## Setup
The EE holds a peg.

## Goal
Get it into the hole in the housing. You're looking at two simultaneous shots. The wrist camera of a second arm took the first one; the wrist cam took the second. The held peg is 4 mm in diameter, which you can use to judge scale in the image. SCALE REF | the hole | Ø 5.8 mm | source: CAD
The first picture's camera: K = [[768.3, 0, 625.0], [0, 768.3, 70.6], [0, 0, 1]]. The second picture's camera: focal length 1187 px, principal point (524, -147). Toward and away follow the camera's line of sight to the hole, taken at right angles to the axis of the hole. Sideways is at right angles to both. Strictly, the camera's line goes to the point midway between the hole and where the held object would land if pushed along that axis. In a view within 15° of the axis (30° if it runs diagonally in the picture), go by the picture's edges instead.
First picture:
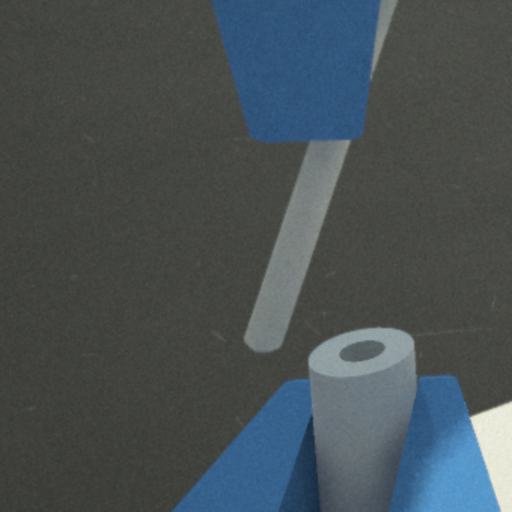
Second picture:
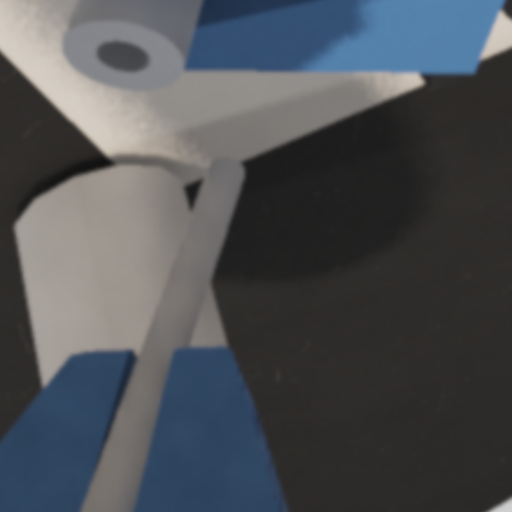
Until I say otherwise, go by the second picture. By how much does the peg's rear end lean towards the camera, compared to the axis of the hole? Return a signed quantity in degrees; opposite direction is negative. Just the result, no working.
20
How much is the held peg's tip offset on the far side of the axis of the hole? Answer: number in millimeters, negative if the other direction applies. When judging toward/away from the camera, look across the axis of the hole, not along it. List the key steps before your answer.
The second picture: tip at (227, 167), hole at (123, 56)
The first picture: tip at (261, 346), hole at (362, 350)
Let g be the gap along the axis, d the offset away from the second picture's camera, and s the offset to the right in the second picture
s ≈ 14.0 mm
In the second picture it looks 8.9 mm out along the axis: 0.84 g + 0.54 d - 0.03 s = 8.9
In the first picture it looks -10.7 mm across the axis (right is positive): -0.91 d - 0.42 s = -10.7
Solving: g = 7.7 mm, d = 5.3 mm
So: 5.3
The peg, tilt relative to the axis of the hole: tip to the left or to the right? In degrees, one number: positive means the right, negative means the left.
5
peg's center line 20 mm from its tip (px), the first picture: (316, 181)
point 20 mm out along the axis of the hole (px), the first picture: (351, 204)
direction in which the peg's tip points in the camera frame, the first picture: [-0.33, 0.94, 0.05]
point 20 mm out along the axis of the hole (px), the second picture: (69, 226)
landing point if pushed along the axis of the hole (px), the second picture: (241, 108)
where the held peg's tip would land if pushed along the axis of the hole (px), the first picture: (267, 409)
